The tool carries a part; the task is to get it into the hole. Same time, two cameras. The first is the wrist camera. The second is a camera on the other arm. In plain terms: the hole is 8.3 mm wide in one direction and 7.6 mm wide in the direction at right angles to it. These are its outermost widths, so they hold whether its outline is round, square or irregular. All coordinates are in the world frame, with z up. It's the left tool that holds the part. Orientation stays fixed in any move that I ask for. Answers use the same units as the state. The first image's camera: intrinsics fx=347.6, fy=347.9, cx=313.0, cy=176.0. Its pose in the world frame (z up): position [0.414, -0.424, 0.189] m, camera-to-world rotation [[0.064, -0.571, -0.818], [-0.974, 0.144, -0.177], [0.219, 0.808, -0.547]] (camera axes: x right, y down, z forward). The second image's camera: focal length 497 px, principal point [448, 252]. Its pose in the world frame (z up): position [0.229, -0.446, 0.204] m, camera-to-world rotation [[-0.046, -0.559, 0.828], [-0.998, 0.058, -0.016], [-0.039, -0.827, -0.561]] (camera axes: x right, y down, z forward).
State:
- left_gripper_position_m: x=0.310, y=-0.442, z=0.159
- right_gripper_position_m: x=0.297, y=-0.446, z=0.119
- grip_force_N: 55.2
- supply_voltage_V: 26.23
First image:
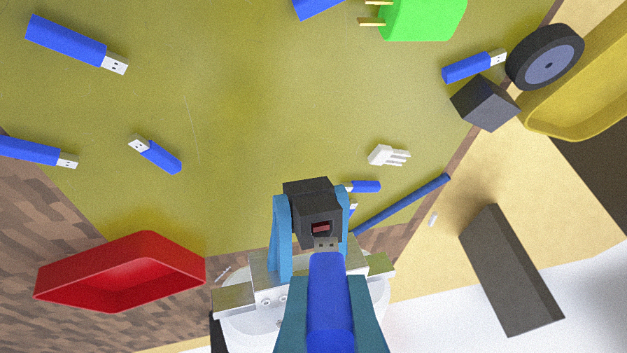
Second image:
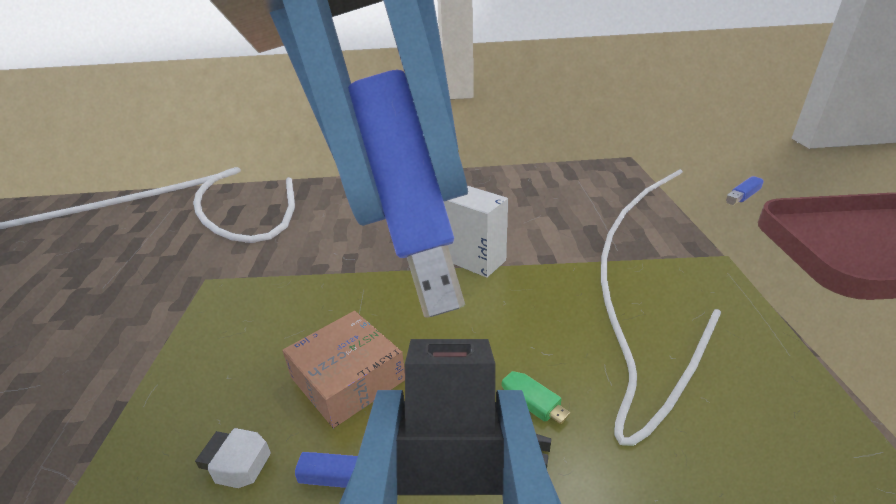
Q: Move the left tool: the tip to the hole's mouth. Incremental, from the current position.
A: x=-0.003, y=0.000, z=-0.008
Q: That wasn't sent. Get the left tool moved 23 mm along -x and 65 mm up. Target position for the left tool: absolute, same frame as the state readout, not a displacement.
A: x=0.287, y=-0.442, z=0.224
